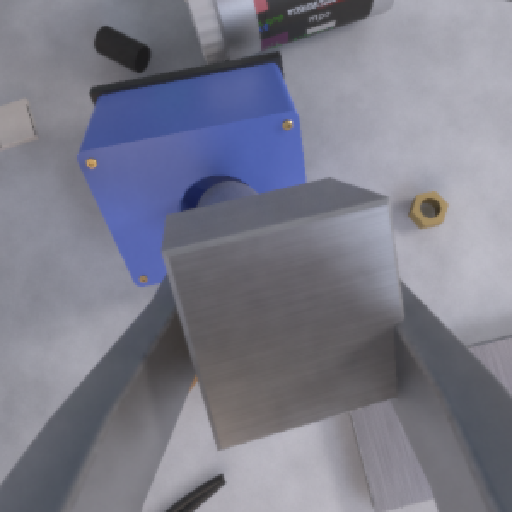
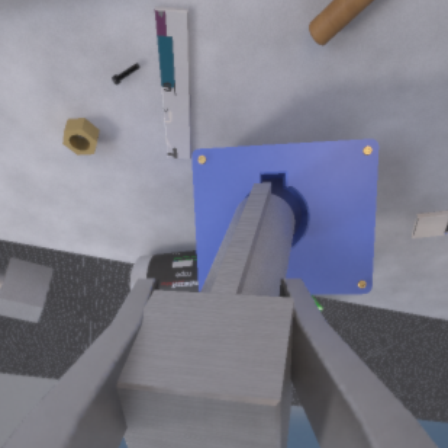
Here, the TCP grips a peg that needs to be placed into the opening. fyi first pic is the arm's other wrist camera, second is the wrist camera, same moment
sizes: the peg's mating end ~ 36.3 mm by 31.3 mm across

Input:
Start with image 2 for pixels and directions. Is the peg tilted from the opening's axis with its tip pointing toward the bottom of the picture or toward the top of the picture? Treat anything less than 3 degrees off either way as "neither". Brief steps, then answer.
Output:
Tip at (263, 222)
50 mm back along its center line: (247, 276)
If it were straight, that would be at (262, 228)
The difference has a component of 49.8 px toward the bottom of the picture
At about 2.47 px/mm, that's 49.8 / 2.47 = 20.2 mm
Its tail end leans asin(20.2 / 50) = 24° that way, so its tip points toward the top of the picture
Answer: Up

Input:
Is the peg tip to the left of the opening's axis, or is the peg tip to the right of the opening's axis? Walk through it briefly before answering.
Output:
Tip at (263, 222), opening at (273, 218)
Gap along the axis ≈ 7.6 mm
Pushed straight in, it lands at (264, 221)
Its miss has a component of 9.6 px to the left
Scale that way ≈ 1.9 px/mm
Offset = 9.6 / 1.9 = 5.1 mm
Answer: Left

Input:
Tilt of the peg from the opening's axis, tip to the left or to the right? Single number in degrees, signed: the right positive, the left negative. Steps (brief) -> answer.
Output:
Tip at (263, 222)
50 mm back along its center line: (247, 276)
If it were straight, that would be at (262, 228)
The difference has a component of 13.8 px to the left
At about 2.47 px/mm, that's 13.8 / 2.47 = 5.6 mm
Its tail end leans asin(5.6 / 50) = 6° that way, so its tip points to the right
Answer: 6

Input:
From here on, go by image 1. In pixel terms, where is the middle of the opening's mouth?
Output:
(219, 210)

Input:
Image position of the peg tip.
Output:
(230, 215)

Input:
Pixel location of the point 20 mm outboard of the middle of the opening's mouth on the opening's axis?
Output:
(221, 236)

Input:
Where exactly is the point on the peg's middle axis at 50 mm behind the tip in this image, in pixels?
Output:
(245, 240)

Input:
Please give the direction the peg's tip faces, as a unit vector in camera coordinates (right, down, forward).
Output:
[-0.20, -0.27, 0.94]

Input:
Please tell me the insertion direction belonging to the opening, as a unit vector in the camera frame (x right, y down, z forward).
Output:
[-0.14, -0.65, 0.75]

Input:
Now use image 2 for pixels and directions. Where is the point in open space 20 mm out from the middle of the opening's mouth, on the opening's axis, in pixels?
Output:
(274, 220)

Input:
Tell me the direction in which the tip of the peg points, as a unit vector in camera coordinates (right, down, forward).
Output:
[0.22, -0.60, 0.77]

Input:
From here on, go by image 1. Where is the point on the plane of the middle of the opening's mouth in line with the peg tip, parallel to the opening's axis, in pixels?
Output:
(229, 206)
